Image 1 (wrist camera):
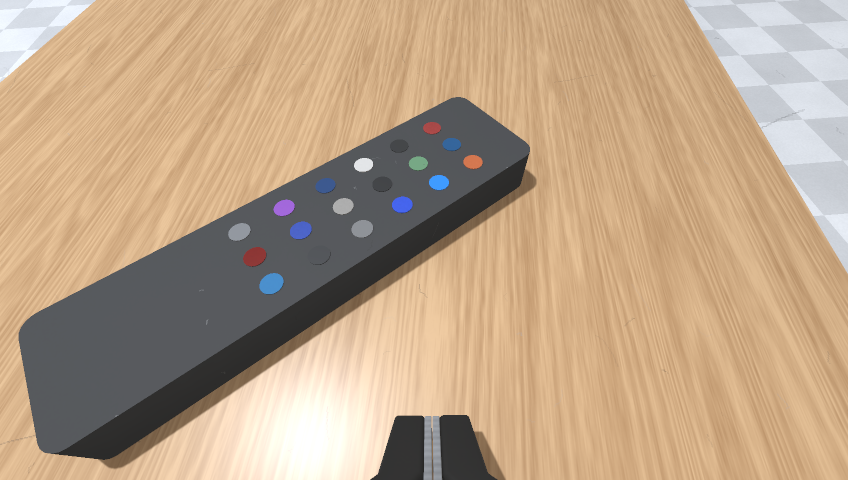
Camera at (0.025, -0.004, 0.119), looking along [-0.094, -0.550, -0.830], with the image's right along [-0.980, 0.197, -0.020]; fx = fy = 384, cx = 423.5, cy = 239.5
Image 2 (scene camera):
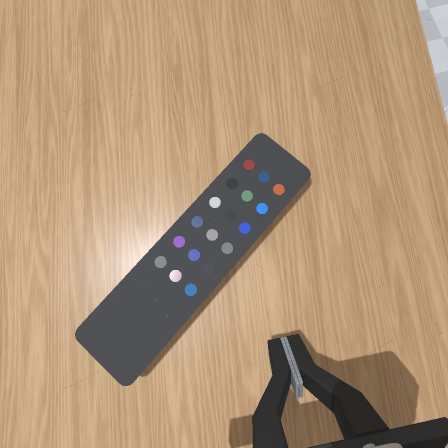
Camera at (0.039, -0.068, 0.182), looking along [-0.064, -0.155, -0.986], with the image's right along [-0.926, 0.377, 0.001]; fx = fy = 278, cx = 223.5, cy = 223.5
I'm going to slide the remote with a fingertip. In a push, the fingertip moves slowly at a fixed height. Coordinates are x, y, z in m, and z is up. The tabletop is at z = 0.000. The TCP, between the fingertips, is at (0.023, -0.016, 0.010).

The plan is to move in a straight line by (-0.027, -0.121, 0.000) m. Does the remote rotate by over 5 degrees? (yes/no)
yes
